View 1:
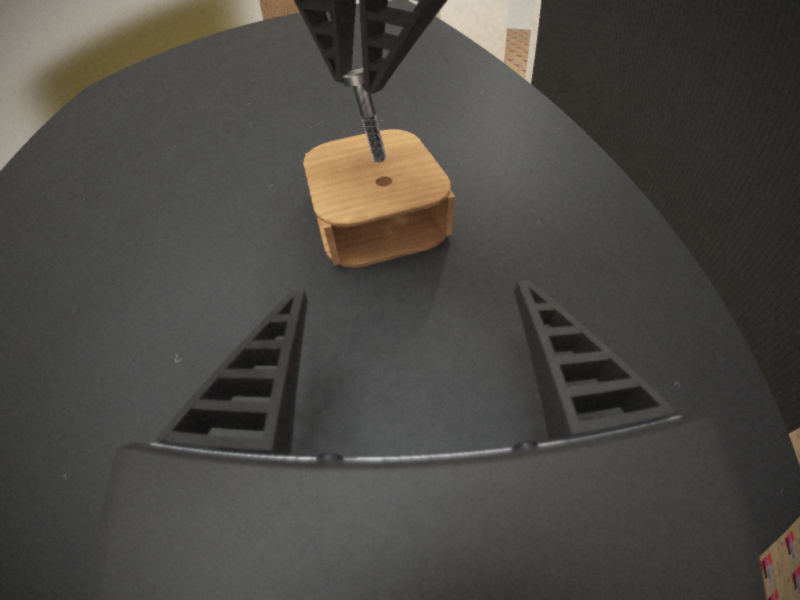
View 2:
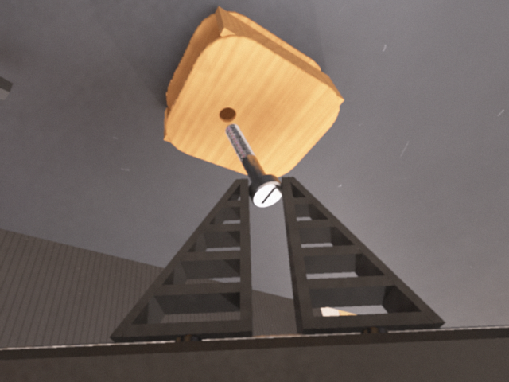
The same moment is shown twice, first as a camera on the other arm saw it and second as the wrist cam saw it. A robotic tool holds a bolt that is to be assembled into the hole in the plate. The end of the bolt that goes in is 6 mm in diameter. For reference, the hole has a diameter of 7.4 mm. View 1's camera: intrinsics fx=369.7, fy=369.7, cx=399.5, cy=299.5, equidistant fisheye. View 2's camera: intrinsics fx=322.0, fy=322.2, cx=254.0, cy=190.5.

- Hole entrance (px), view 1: x=383, y=181
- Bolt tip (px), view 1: x=380, y=159
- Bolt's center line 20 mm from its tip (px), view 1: x=368, y=115
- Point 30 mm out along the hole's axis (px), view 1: x=378, y=119
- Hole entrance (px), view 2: x=227, y=115
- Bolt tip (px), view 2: x=231, y=129
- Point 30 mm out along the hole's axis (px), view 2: x=236, y=161
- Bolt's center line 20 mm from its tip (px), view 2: x=248, y=160
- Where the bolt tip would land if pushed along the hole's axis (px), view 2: x=228, y=113
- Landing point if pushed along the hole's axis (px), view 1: x=382, y=181
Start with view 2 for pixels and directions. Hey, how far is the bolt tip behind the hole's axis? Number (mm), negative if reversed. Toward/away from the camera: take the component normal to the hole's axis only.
-0.6
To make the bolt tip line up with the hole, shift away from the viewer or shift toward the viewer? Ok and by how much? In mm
Away, 0.6 mm
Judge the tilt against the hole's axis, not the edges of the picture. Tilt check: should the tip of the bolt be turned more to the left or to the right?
right
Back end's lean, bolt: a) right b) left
a
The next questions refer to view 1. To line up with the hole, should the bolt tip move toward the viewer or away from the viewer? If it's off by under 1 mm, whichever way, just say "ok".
ok
